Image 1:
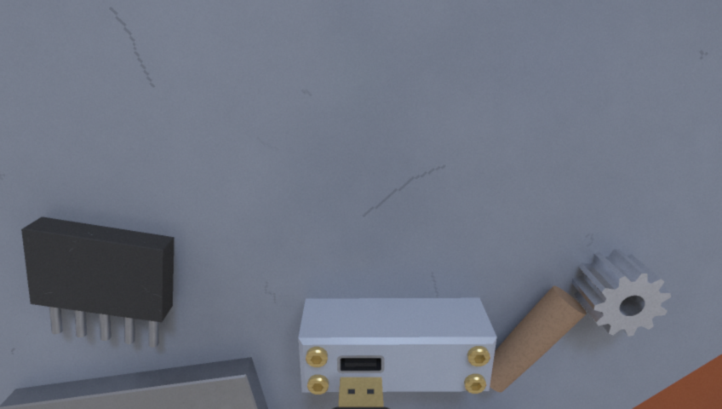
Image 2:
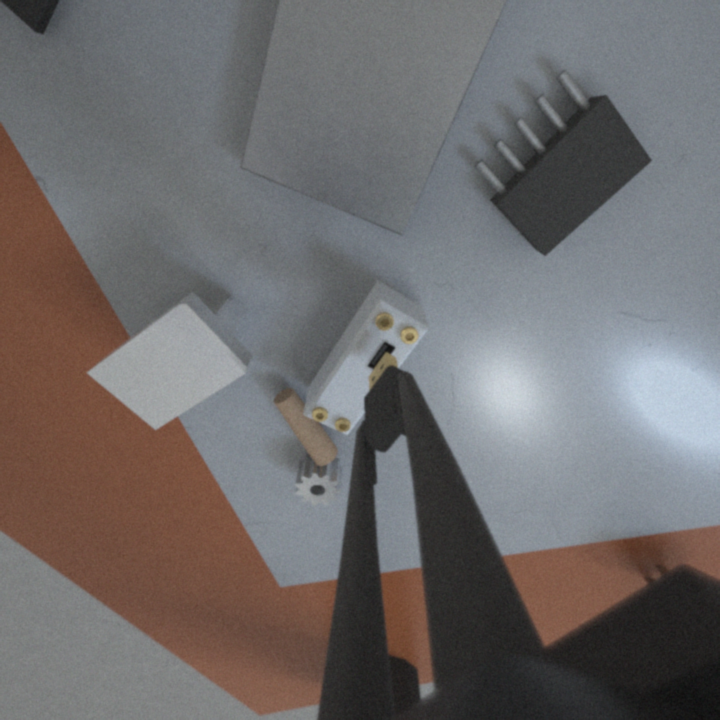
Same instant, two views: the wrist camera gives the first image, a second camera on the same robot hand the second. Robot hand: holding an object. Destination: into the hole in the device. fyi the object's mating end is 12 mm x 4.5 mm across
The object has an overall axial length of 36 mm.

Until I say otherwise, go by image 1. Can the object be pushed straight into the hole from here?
Yes. It's lined up and straight, so slide it straight in.

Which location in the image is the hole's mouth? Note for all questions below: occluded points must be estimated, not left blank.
(360, 364)

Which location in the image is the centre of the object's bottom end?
(360, 382)

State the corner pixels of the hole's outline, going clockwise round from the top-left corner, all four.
(339, 357), (381, 357), (381, 370), (340, 371)

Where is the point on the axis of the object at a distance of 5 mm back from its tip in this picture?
(360, 395)

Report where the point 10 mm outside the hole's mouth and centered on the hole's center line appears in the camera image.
(360, 389)

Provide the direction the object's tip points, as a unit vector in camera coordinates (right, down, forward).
[0.00, -0.37, 0.93]

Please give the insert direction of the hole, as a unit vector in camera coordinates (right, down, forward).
[-0.01, -0.38, 0.93]

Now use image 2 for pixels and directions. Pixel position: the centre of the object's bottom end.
(382, 367)

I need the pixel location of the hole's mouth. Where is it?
(381, 356)

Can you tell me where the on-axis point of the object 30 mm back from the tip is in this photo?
(388, 420)

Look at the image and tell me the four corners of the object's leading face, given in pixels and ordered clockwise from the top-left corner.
(386, 351), (396, 357), (378, 381), (368, 376)

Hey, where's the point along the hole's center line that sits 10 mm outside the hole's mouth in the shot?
(382, 371)

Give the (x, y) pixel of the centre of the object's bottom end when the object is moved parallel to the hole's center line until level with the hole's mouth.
(381, 356)

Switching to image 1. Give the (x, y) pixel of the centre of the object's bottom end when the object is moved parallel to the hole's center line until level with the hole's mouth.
(360, 364)
